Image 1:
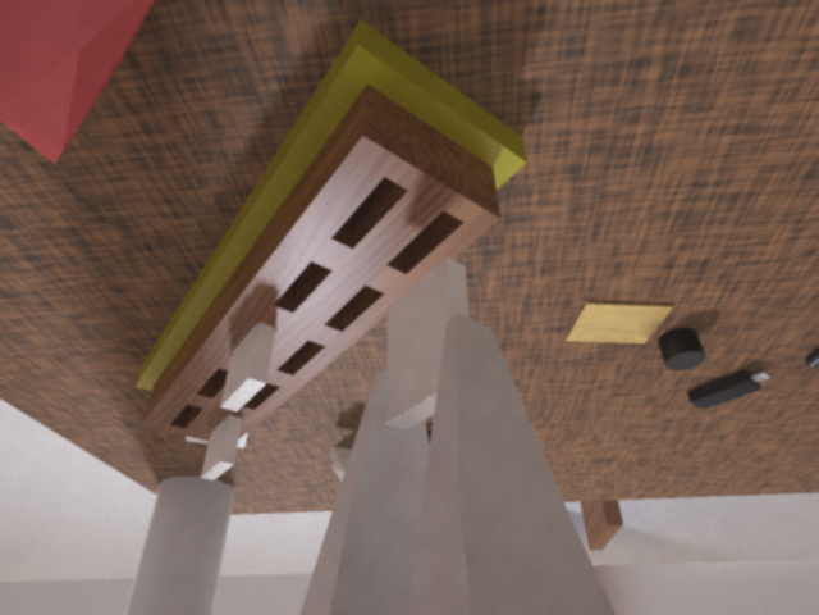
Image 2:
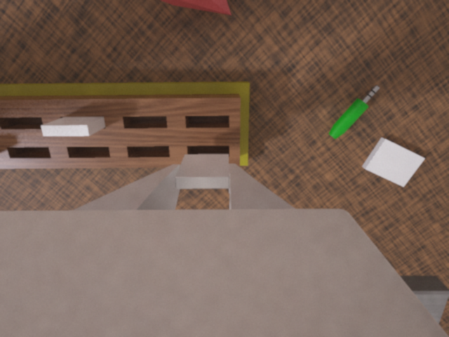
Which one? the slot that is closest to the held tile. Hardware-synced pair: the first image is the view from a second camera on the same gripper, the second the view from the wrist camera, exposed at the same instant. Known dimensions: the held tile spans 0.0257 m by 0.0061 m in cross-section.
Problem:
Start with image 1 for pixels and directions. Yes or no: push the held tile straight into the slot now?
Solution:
Yes. It's lined up and straight, so guide it straight in.
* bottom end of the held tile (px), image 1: [424, 287]
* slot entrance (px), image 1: [423, 244]
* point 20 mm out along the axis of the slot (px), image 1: [425, 300]
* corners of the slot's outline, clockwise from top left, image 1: [386, 265], [443, 210], [464, 222], [406, 274]
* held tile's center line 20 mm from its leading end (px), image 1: [426, 350]
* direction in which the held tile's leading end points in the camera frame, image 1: [-0.01, -0.82, 0.58]
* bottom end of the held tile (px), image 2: [206, 159]
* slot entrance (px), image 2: [208, 151]
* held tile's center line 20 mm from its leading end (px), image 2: [204, 171]
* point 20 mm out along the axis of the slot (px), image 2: [206, 161]
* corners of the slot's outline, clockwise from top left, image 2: [187, 145], [229, 145], [229, 156], [187, 157]
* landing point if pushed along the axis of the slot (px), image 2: [208, 151]
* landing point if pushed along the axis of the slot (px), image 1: [423, 244]
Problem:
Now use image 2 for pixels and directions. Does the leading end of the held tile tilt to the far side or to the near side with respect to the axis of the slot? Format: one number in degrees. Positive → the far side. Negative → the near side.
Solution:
0.0
